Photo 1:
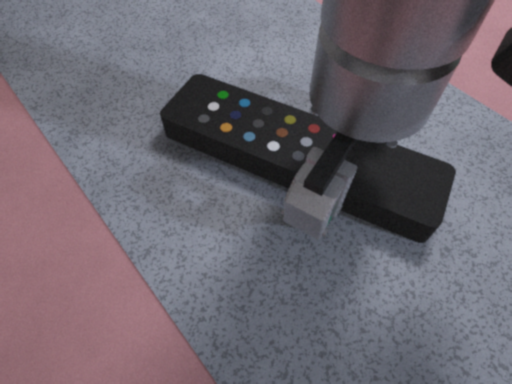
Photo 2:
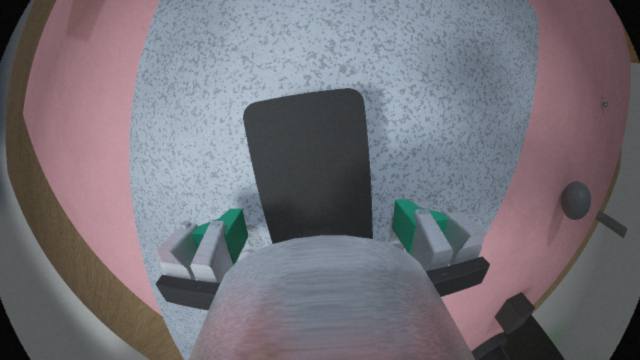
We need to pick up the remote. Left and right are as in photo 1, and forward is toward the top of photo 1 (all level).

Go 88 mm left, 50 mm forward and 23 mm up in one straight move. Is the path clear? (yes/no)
yes
